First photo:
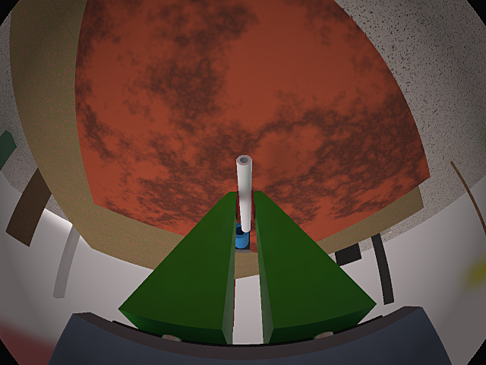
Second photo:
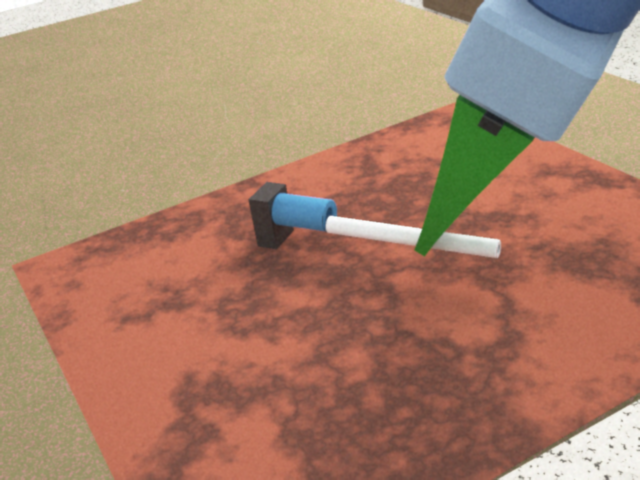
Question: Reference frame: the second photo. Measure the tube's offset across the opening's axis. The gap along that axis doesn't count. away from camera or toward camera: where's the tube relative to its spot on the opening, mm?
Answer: toward camera, 5 mm
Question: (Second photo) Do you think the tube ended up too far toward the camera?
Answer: Yes
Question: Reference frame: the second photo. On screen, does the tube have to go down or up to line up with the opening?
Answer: Up
